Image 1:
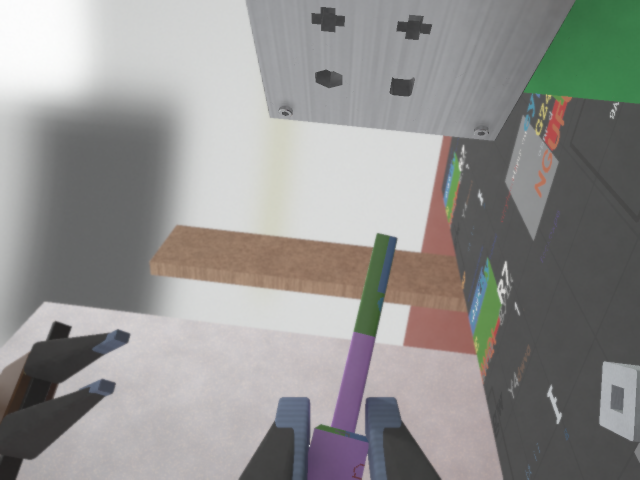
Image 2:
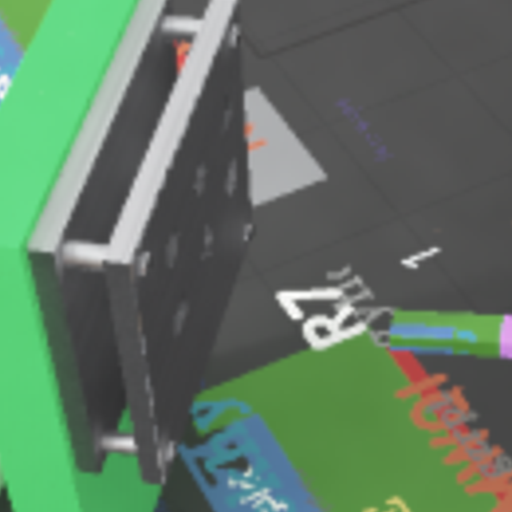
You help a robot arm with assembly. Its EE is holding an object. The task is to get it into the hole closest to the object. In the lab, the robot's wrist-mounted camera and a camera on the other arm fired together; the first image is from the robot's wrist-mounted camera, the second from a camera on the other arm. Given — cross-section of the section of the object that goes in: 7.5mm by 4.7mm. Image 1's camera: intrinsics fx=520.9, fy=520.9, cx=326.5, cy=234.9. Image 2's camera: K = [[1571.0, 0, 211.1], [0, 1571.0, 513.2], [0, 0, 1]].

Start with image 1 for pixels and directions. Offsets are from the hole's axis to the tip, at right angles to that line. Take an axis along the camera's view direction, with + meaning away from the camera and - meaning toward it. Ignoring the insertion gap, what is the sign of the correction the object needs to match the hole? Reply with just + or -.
+
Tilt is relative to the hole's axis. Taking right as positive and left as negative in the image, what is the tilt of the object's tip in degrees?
7.2°
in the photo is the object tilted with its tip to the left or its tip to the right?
right
